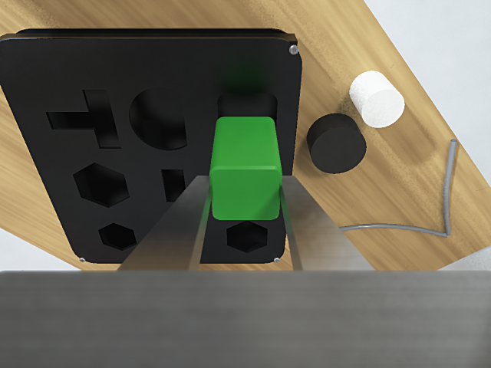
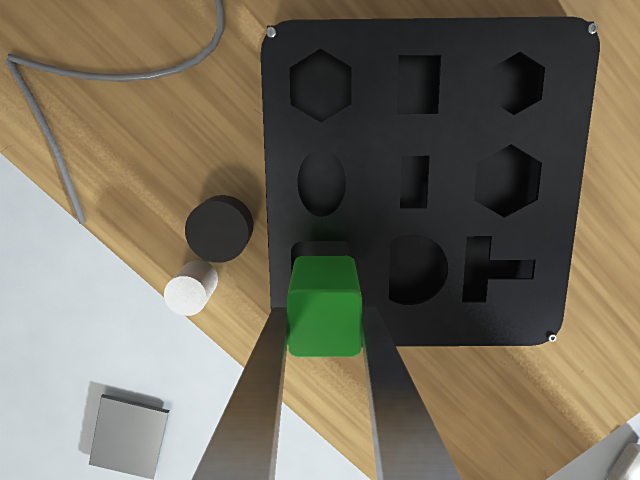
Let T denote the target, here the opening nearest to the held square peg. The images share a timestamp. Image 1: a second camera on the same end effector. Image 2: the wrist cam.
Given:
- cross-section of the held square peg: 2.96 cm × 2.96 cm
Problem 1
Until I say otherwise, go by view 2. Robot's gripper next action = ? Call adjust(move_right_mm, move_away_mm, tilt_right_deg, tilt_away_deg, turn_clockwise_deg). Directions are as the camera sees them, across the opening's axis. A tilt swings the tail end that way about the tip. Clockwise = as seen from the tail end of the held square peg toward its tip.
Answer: adjust(-1.1, 1.0, 0, 0, 0)
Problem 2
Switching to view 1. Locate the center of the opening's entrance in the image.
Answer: (247, 120)
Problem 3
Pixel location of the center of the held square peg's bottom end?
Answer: (245, 141)
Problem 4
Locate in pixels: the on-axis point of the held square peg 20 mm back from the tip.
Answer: (245, 162)
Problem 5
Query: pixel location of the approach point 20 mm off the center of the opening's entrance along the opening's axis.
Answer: (247, 138)
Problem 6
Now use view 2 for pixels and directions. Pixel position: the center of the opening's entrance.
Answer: (322, 271)
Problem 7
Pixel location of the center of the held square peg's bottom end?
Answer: (324, 283)
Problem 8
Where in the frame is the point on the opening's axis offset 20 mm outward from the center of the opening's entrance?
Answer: (322, 284)
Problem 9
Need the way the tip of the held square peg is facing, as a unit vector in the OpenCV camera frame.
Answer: [0.01, -0.25, 0.97]
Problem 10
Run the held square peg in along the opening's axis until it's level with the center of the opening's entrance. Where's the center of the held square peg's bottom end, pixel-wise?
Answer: (324, 269)
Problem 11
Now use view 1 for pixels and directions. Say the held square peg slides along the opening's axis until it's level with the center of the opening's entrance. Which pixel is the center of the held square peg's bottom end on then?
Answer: (245, 122)
